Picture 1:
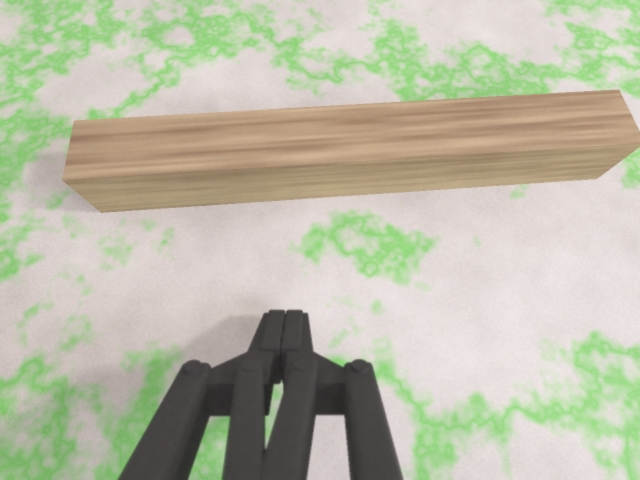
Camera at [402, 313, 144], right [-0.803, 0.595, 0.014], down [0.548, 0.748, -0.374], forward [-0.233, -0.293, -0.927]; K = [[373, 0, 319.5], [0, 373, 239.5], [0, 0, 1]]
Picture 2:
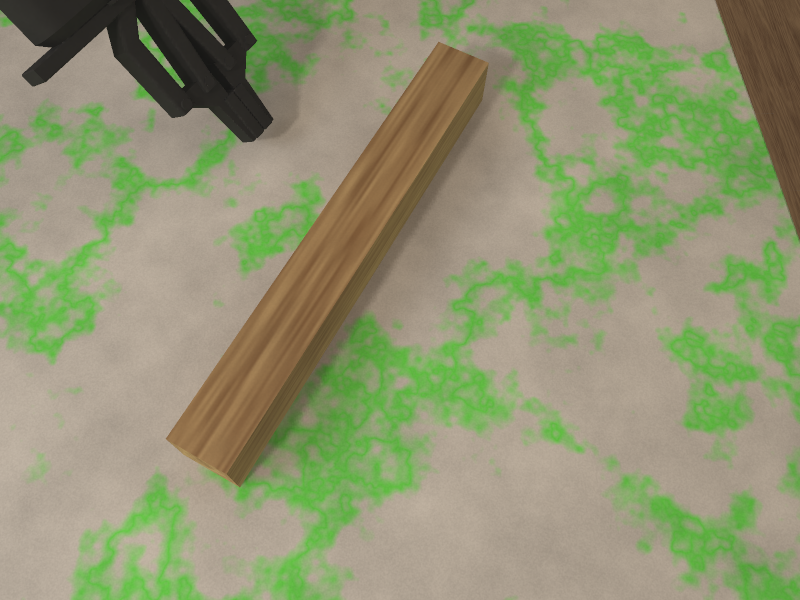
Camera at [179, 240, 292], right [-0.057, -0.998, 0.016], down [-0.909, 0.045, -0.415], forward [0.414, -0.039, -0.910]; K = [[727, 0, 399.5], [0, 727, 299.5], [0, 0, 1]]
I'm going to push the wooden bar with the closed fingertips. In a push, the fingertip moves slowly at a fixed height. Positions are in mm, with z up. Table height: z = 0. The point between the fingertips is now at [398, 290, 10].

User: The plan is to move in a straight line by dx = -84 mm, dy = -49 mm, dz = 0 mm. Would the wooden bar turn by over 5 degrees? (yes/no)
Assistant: no

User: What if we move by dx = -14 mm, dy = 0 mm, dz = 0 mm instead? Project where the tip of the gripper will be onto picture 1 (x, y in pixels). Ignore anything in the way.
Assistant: [318, 302]
